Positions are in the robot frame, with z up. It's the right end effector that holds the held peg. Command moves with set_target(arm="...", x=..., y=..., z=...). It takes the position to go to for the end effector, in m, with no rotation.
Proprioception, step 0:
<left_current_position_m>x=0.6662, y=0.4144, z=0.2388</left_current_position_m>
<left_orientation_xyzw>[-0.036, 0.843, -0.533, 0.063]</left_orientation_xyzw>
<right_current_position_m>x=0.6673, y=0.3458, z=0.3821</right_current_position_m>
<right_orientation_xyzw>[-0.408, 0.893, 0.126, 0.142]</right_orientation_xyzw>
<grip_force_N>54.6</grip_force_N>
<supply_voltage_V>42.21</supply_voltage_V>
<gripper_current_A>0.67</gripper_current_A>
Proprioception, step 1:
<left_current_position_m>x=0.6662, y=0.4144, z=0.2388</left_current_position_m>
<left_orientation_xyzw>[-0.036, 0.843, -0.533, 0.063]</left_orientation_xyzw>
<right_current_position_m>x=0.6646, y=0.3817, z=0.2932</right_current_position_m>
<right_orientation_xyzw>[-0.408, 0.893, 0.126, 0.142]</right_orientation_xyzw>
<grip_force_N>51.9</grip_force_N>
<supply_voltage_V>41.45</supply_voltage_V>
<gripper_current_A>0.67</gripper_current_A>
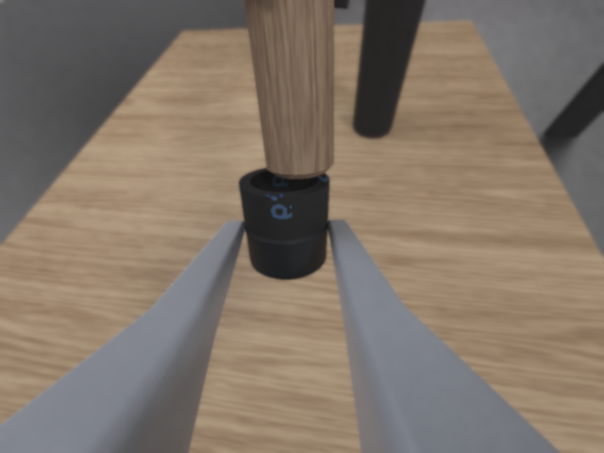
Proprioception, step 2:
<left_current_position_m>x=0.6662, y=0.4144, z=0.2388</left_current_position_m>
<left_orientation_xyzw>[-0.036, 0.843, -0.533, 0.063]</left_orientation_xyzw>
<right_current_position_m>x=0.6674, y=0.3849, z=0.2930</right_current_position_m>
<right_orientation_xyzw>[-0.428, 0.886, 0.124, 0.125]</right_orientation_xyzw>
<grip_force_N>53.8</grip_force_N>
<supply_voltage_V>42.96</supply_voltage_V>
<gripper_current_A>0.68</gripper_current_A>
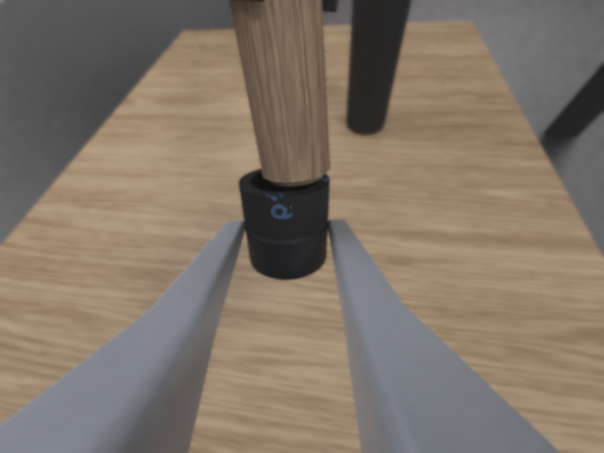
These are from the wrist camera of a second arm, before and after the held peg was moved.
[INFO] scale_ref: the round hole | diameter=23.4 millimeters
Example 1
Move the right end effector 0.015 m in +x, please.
set_target(arm="right", x=0.6824, y=0.3849, z=0.2930)

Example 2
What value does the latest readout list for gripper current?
0.68 A
